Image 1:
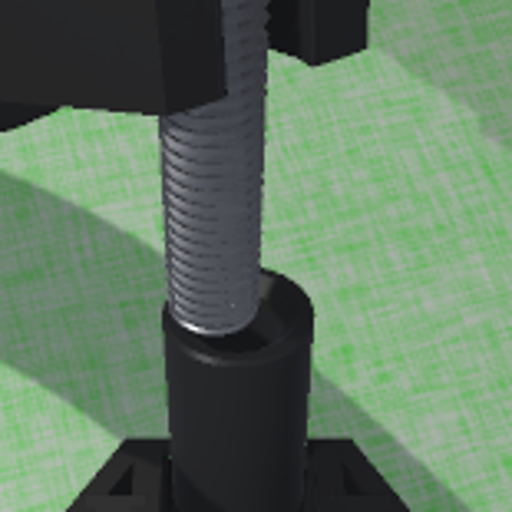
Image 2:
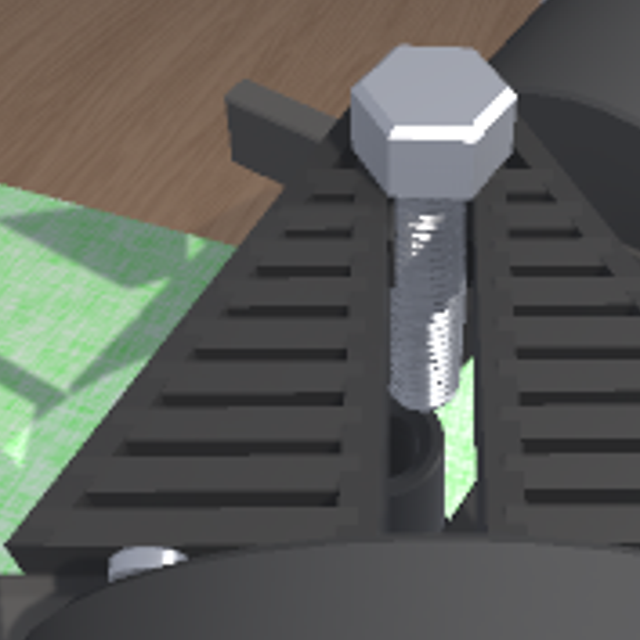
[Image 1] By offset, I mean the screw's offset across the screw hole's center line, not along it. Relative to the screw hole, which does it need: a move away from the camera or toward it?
away
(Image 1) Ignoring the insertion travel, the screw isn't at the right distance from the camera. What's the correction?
Move it farther from the camera.
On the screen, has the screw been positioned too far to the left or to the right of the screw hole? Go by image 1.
It has been positioned too far to the left.
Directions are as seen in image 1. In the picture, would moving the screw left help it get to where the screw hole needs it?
No
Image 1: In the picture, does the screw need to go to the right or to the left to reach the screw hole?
It needs to go to the right.
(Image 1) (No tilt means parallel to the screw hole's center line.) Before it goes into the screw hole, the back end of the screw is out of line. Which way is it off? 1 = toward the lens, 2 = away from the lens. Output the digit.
1
